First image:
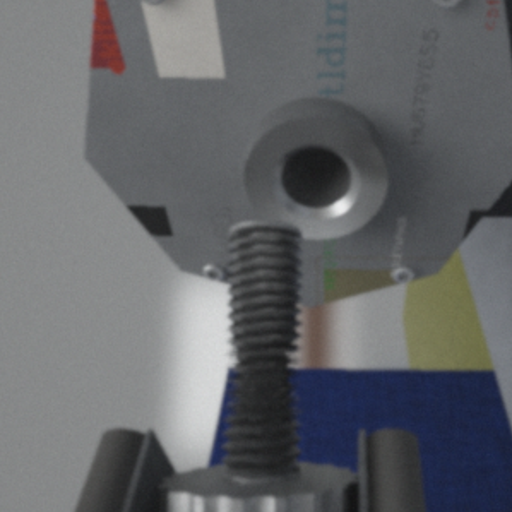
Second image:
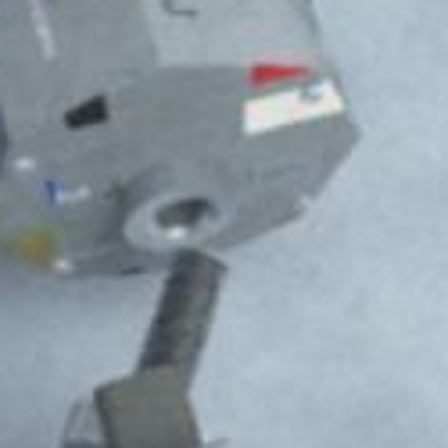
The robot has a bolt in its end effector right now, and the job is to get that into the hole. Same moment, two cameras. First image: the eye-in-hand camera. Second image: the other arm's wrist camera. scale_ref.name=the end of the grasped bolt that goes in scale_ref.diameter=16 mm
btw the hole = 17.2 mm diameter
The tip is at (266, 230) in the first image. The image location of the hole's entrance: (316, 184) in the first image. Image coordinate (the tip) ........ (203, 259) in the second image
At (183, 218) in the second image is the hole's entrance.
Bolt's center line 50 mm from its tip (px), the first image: (262, 477)
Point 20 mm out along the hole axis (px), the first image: (313, 238)
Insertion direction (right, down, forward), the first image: [0.01, -0.72, 0.69]
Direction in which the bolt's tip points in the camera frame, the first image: [-0.01, -0.98, 0.18]
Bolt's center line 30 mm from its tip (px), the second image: (169, 358)
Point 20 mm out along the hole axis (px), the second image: (202, 279)
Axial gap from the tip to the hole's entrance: 18.9 mm
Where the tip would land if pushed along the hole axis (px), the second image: (184, 200)
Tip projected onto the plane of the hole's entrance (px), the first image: (274, 180)
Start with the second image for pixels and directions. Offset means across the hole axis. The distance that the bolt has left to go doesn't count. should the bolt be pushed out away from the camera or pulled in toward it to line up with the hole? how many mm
pushed out away from the camera, 9.9 mm
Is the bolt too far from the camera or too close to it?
Too close to the camera, by 9.9 mm.
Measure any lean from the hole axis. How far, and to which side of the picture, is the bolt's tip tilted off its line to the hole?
33° to the right
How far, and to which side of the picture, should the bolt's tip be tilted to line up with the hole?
33° to the left
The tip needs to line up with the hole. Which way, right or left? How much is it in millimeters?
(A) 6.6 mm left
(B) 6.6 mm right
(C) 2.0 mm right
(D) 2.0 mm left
D
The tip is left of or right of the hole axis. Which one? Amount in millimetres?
Right, 2.0 mm
